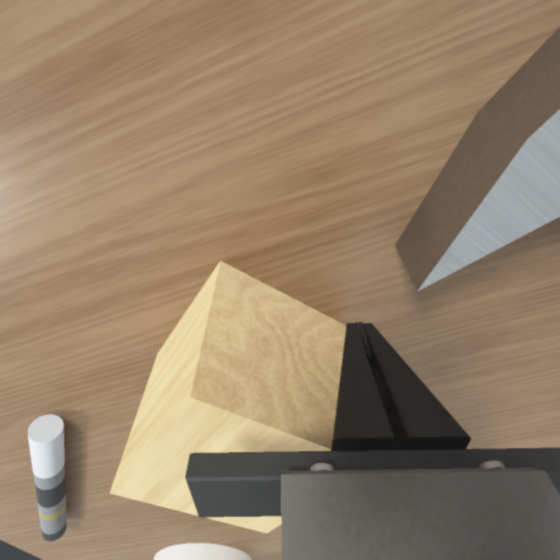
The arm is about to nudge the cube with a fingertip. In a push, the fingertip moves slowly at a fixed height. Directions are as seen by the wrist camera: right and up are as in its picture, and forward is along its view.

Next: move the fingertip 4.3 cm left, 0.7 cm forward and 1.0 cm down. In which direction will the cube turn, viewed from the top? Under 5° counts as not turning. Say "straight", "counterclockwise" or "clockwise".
counterclockwise
